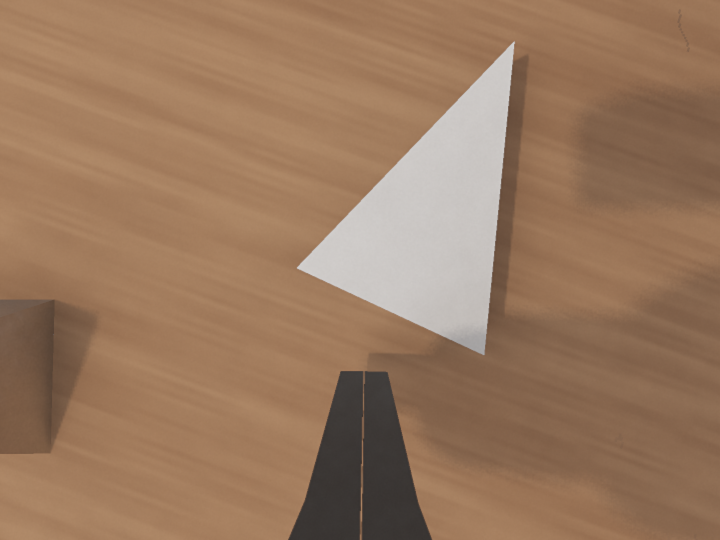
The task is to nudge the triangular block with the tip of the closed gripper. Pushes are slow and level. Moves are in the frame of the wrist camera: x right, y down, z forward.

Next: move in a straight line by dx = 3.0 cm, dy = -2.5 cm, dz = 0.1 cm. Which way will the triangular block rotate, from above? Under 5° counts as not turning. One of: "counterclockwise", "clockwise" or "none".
counterclockwise

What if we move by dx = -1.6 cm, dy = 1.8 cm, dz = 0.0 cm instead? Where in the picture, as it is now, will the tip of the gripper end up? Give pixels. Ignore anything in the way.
(300, 451)
